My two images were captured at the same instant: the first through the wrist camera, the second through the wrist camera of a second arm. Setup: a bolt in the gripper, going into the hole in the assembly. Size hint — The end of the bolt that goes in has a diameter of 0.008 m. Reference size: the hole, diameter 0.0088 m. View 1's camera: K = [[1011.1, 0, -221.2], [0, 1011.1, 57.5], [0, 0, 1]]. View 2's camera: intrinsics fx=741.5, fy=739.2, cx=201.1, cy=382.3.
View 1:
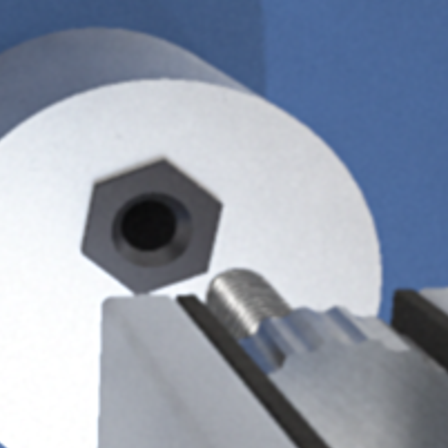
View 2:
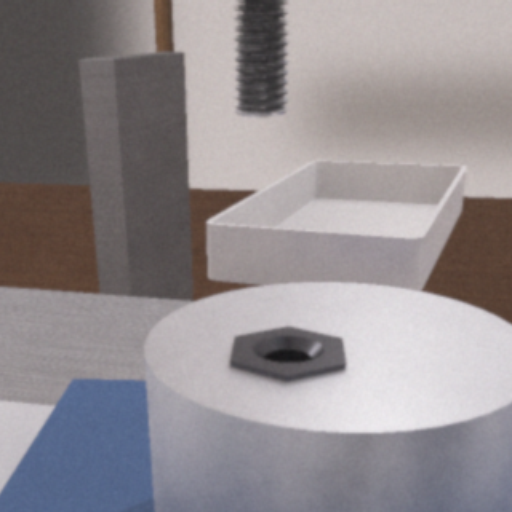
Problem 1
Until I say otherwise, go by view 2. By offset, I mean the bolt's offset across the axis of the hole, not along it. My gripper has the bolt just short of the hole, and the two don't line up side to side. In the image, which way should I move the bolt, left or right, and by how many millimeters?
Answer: Right, 4.8 mm
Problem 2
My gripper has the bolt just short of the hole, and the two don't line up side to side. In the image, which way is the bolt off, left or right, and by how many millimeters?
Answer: Left, 4.8 mm
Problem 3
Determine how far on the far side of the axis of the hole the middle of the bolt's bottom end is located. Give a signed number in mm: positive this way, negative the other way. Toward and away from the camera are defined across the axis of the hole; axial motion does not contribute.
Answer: -5.9
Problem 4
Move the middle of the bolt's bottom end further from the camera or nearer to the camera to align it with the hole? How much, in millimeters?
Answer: 5.9 mm further
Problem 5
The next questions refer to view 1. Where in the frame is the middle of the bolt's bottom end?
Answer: [238, 298]
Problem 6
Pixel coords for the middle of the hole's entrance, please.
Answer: [152, 230]
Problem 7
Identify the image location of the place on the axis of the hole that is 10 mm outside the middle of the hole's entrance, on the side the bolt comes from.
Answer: [171, 255]
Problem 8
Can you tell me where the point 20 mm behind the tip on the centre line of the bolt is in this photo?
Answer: [300, 377]
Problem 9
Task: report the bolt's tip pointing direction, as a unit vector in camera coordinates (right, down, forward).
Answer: [0.14, -0.15, 0.98]
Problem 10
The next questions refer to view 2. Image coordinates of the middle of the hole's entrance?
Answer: [288, 348]
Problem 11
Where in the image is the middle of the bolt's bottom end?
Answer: [261, 112]
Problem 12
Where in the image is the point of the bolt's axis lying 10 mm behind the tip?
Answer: [261, 37]
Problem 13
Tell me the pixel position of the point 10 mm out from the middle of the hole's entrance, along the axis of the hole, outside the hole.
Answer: [289, 294]
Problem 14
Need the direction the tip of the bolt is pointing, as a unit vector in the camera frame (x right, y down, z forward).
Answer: [0.04, 0.86, 0.51]
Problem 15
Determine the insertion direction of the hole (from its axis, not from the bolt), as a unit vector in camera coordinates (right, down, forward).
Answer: [0.03, 0.90, 0.43]
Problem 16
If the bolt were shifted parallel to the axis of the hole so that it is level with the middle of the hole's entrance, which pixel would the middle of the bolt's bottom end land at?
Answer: [259, 362]
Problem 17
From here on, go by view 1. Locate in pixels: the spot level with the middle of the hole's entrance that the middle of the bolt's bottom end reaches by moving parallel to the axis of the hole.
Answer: [142, 184]
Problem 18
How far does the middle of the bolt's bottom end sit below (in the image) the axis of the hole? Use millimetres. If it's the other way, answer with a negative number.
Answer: -7.4
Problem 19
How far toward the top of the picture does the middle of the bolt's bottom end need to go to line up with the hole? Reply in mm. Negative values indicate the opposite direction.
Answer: -7.4
